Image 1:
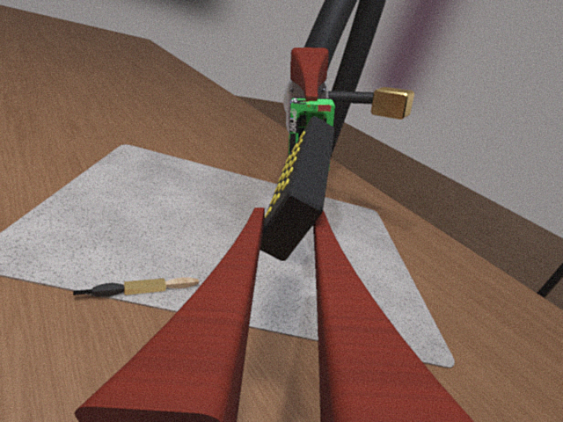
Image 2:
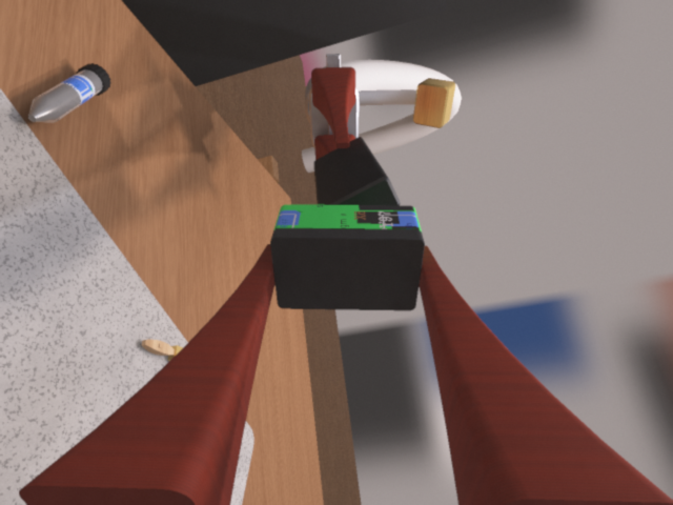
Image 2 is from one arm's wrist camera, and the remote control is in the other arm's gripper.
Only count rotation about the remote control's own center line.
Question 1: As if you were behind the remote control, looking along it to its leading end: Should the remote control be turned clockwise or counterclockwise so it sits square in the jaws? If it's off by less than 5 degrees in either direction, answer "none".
counterclockwise
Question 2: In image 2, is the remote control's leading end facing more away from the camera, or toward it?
toward
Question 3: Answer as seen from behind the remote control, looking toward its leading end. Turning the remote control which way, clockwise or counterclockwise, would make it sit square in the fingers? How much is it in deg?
counterclockwise, 25.8 degrees
